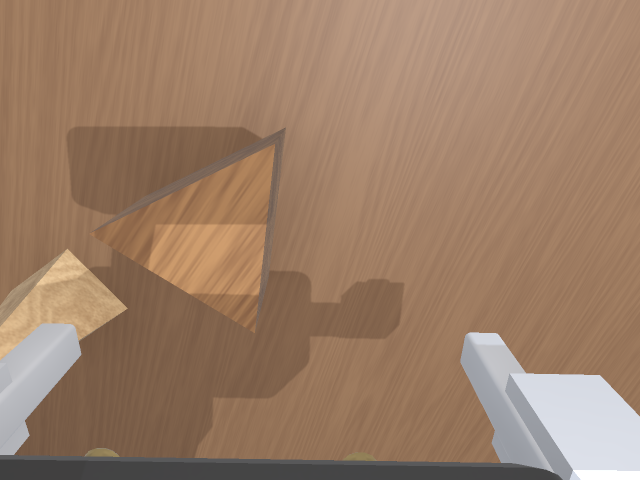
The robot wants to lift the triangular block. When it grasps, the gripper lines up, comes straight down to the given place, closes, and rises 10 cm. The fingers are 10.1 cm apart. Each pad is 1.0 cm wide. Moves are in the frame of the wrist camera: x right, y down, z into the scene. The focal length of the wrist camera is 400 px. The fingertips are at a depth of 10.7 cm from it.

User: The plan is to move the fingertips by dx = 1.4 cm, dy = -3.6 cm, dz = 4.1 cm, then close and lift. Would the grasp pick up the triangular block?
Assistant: No

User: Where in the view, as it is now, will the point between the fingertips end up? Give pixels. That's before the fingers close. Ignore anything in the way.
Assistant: (324, 216)
